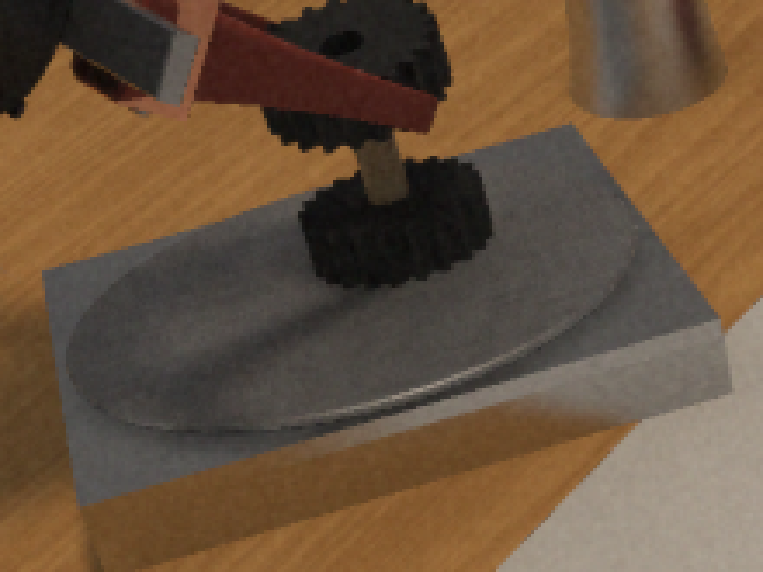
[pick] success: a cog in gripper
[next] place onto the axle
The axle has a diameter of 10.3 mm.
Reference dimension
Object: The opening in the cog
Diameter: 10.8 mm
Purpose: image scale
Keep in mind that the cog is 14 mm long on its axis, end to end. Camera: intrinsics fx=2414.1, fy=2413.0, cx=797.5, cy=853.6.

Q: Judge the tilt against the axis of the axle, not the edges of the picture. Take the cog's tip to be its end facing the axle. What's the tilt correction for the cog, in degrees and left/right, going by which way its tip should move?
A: 3° left
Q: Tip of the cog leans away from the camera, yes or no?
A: Yes
